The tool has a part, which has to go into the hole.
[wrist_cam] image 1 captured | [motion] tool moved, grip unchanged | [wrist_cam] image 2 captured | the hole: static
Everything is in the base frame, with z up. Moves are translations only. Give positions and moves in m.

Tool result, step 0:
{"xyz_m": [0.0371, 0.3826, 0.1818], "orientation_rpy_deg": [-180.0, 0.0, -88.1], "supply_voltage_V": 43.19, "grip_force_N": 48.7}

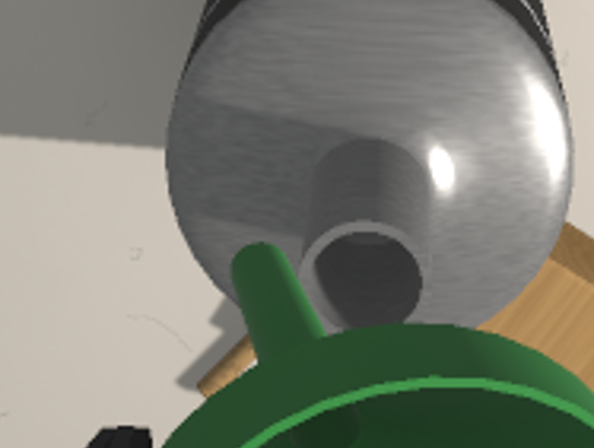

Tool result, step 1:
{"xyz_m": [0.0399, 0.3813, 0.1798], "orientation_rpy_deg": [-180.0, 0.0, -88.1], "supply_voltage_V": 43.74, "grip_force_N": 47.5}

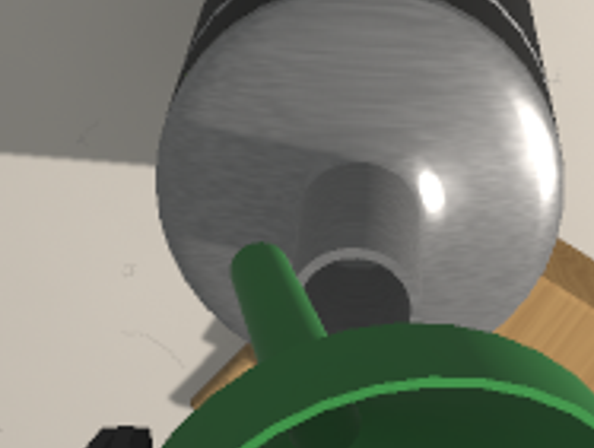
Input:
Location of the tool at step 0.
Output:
[0.0371, 0.3826, 0.1818]
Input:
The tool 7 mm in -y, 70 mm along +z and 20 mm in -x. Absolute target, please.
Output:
[0.0199, 0.3743, 0.2498]
